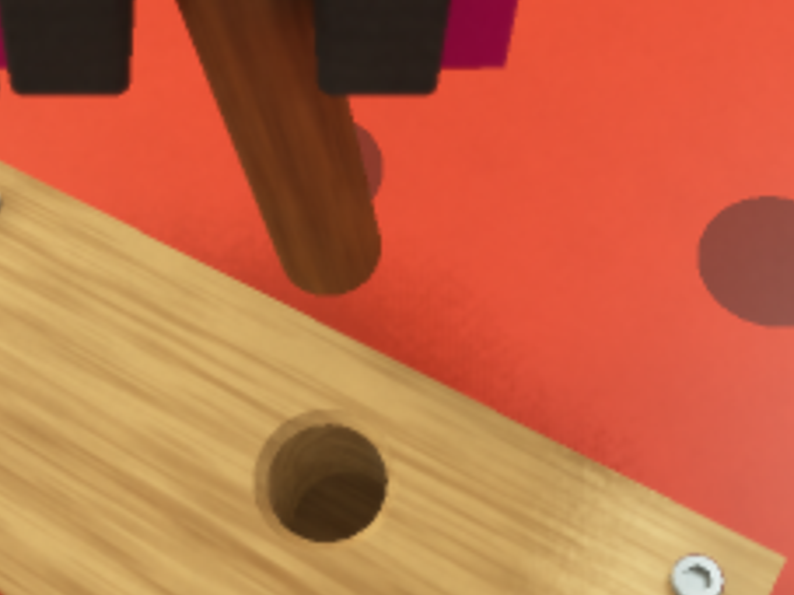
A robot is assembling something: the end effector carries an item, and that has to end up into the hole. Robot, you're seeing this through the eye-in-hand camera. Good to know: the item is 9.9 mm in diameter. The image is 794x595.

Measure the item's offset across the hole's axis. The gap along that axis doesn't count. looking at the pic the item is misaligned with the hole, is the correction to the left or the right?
to the left

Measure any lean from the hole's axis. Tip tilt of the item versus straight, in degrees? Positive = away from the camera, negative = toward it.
+3°

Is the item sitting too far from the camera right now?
Yes

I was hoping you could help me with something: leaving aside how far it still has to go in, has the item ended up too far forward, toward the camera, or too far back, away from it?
back
